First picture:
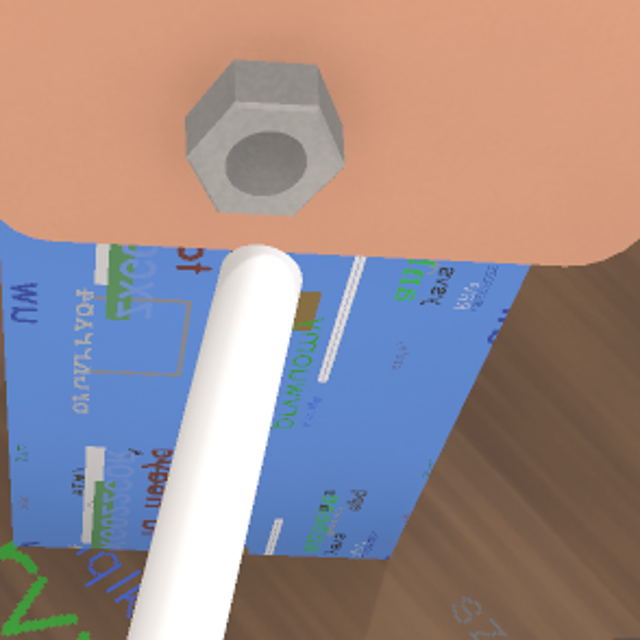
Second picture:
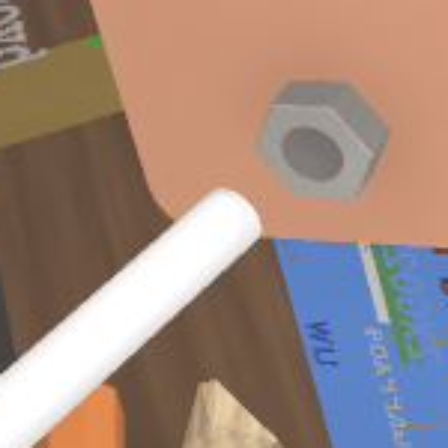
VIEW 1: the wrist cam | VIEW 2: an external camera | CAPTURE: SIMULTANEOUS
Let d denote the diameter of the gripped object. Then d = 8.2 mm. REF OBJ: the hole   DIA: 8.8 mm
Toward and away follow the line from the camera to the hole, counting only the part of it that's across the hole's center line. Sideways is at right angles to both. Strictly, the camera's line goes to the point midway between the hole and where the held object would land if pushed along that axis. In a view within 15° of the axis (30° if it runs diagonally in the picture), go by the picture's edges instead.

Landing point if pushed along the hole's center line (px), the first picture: [255, 139]
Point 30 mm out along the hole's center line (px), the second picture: [206, 299]
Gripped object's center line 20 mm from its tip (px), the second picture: [125, 313]
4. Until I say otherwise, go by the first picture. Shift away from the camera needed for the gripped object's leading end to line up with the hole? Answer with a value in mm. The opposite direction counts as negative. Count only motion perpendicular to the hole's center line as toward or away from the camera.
3.5
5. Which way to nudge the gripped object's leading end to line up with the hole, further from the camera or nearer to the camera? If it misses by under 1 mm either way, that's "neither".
Further
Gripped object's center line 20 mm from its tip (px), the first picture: [222, 439]
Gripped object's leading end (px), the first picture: [261, 276]
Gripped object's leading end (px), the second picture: [233, 216]
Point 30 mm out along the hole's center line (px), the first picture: [275, 398]
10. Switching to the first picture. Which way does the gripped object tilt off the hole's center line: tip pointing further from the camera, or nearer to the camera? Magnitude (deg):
3 deg further
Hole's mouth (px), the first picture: [266, 164]
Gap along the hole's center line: 17.9 mm
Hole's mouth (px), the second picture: [312, 154]
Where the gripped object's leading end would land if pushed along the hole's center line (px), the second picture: [295, 133]
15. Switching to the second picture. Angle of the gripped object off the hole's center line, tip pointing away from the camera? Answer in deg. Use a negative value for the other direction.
-8
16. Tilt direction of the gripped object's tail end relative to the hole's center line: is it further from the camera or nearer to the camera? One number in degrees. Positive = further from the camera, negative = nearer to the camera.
8
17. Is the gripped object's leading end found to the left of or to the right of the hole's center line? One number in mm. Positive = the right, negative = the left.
-3.3
